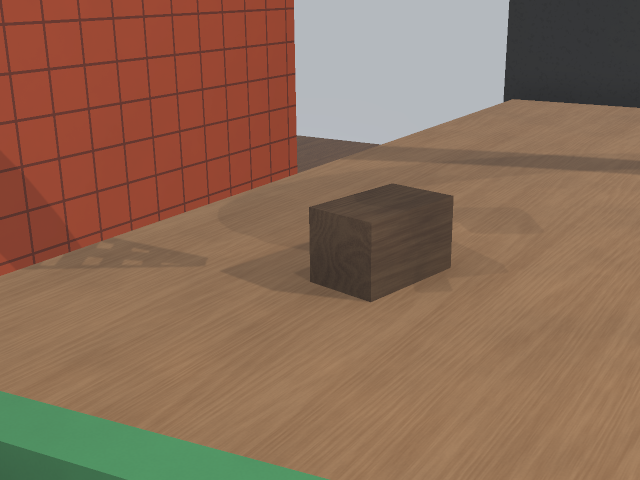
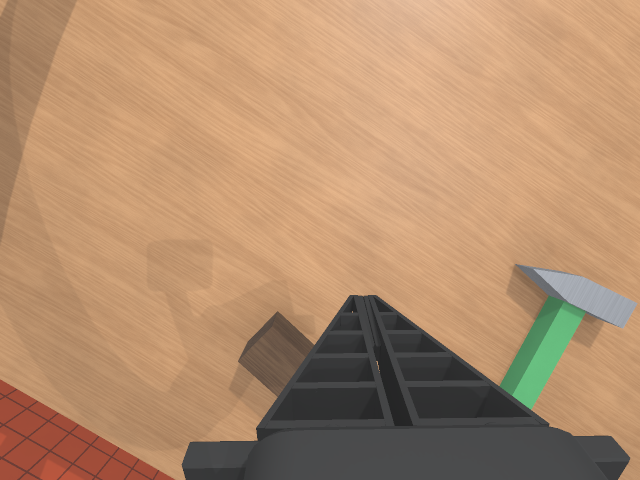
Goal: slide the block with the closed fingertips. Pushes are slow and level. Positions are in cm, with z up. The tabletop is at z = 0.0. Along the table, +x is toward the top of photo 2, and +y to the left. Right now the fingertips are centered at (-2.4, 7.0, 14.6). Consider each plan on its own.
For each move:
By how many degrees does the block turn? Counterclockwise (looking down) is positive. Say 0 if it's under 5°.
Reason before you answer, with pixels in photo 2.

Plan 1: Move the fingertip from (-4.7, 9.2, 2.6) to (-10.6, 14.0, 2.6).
Center of mass: (286, 359)
Path: (313, 287) to (255, 357)
Looking along the push, its line passes 2.2 cm right of the center of mass.
Pushing on the right turns it counterclockwise.
Answer: 57

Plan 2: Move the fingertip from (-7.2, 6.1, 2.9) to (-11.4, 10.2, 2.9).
Center of mass: (286, 359)
Path: (351, 317) to (300, 368)
Looking along the push, its line passes 1.1 cm left of the center of mass.
Pushing on the left turns it clockwise.
Answer: -29
